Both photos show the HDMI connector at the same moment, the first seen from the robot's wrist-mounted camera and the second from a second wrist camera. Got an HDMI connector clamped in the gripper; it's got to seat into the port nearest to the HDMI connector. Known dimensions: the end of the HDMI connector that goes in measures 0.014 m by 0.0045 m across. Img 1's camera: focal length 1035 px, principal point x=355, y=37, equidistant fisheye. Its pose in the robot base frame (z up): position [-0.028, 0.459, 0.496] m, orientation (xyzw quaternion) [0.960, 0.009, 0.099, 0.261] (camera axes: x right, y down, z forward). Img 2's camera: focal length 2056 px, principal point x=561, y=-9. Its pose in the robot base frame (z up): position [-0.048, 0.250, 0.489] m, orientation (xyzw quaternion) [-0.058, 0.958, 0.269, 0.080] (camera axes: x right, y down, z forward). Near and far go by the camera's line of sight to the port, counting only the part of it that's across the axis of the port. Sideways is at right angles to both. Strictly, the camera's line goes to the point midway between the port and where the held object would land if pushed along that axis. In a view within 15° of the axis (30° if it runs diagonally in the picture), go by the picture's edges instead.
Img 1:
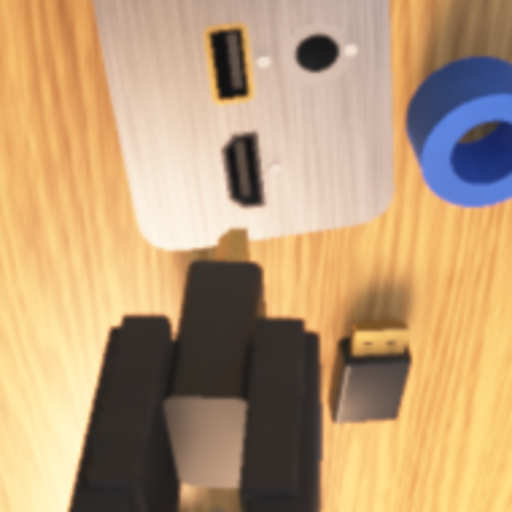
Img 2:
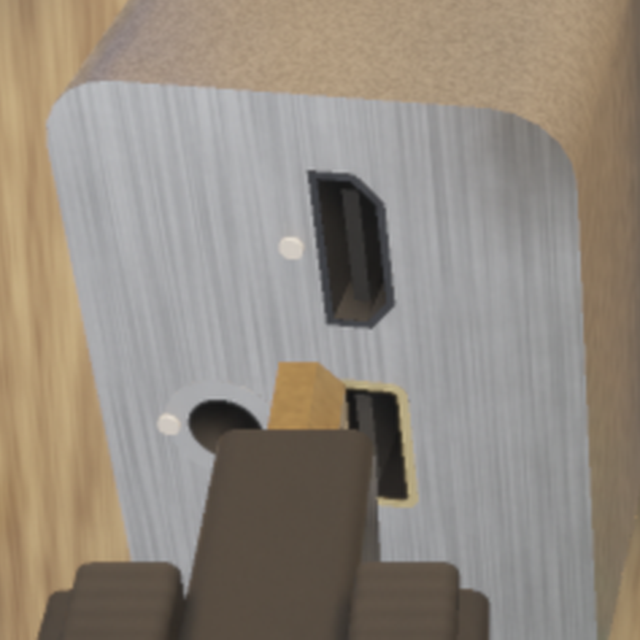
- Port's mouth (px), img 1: x=243, y=172
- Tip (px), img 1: x=235, y=262
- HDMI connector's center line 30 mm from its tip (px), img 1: x=215, y=424
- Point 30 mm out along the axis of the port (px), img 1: x=264, y=302
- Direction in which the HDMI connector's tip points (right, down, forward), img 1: [0.00, -0.51, 0.86]
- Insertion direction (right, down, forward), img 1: [-0.18, -0.50, 0.84]
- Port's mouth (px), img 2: x=353, y=252
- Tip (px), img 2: x=317, y=433
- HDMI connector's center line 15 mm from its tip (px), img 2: x=294, y=593
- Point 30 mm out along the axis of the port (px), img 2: x=234, y=521
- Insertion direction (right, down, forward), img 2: [0.18, -0.51, 0.84]
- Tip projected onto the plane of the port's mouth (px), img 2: x=391, y=254
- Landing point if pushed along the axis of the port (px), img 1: x=223, y=175
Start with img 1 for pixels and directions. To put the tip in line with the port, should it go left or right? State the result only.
Right
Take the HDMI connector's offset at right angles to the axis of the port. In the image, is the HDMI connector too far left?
Yes
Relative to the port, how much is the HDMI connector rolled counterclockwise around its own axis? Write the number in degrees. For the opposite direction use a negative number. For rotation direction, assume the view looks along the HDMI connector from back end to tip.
-2
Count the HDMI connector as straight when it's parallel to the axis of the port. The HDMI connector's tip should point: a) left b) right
a
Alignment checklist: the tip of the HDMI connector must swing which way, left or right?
left
